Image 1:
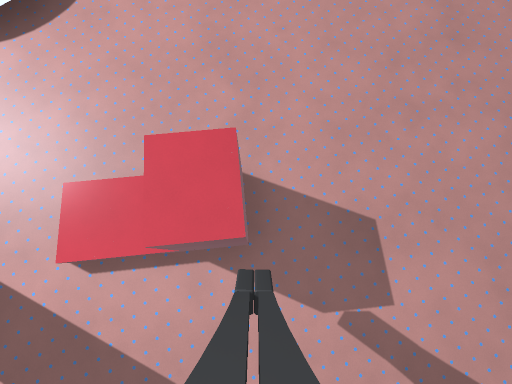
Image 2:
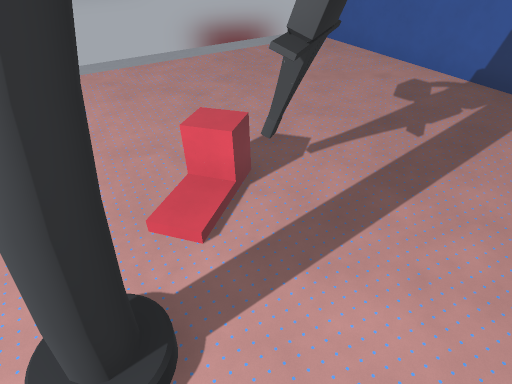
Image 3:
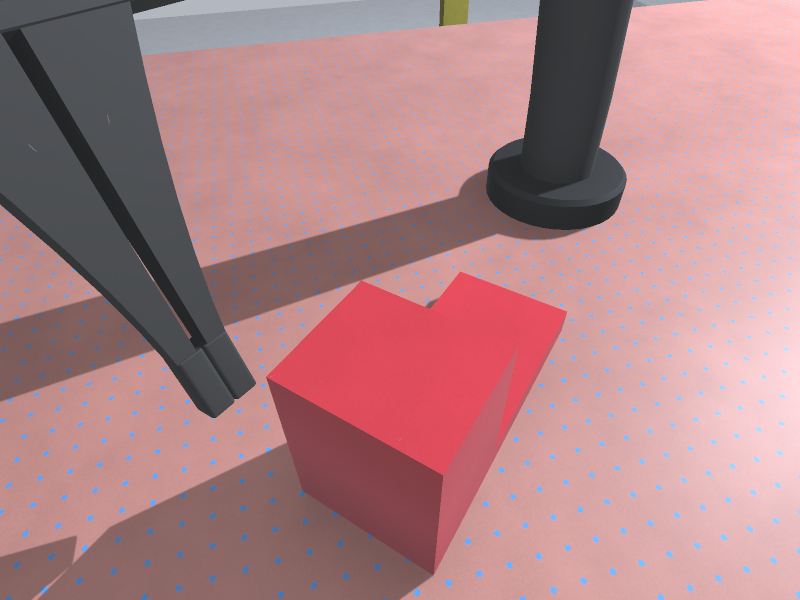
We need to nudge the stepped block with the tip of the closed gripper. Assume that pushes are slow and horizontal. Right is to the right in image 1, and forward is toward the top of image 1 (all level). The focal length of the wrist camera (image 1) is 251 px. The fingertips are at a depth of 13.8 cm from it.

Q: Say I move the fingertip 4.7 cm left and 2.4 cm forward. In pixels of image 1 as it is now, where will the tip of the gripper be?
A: (172, 234)

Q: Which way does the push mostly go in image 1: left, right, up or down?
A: left

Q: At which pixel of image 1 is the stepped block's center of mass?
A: (183, 204)

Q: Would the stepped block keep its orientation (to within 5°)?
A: No.

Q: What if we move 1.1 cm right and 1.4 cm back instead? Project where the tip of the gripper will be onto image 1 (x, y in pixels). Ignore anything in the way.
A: (274, 307)

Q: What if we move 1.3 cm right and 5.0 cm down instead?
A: (271, 273)

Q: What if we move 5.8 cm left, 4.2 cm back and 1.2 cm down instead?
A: (148, 358)

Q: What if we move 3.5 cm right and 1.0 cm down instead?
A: (313, 278)
